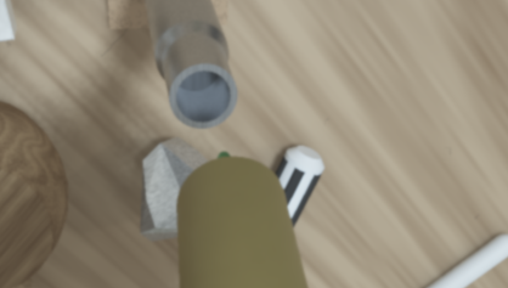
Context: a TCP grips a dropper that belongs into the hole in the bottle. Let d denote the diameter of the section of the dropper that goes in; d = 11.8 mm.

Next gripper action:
Tilt the dropper's back end 3° right, pivoting on its tip. Shift the dropper 1 mm left and 2 mm farther from the camera. Then push it straight in.
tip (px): (223, 156)
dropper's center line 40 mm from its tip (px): (239, 263)
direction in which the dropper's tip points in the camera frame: [-0.03, -0.57, 0.82]
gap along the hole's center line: 36 mm
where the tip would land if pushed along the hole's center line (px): (204, 88)
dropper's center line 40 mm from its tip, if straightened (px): (254, 264)
